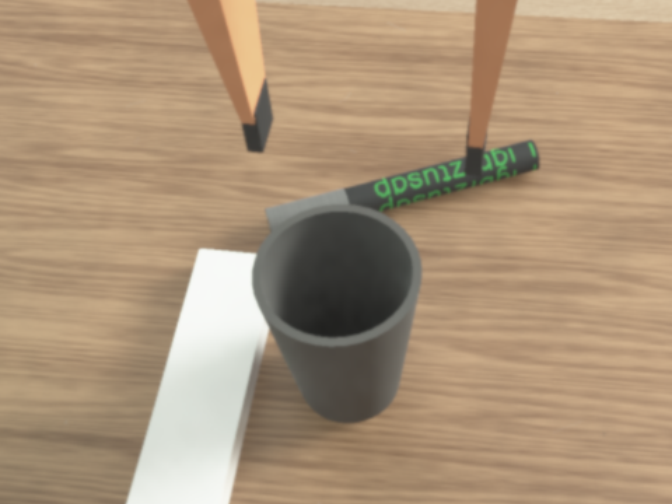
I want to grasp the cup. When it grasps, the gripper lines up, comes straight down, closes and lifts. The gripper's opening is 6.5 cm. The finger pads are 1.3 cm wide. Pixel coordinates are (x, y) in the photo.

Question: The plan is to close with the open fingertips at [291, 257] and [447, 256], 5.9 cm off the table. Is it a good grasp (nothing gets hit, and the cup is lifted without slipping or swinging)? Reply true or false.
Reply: false
